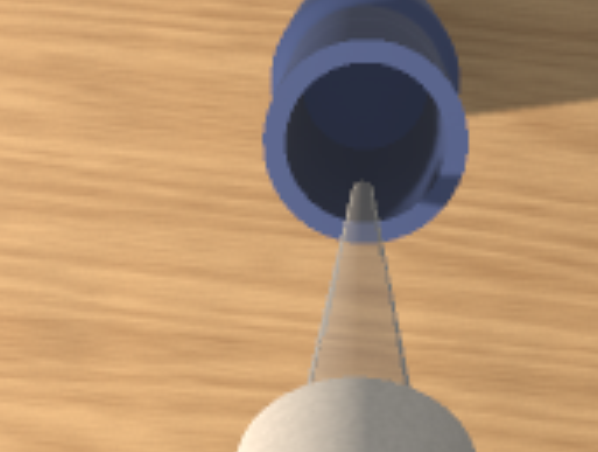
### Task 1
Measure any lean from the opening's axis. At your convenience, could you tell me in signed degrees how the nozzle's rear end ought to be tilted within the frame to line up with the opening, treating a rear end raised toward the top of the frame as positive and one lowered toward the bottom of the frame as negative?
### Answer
+16.7°

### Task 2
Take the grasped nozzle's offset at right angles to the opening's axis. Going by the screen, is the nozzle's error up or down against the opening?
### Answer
The error is down on the screen.

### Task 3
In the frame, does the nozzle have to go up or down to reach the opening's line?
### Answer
It has to go up in the frame.

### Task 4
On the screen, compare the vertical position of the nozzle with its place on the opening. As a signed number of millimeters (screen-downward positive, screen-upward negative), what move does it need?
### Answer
-5 mm
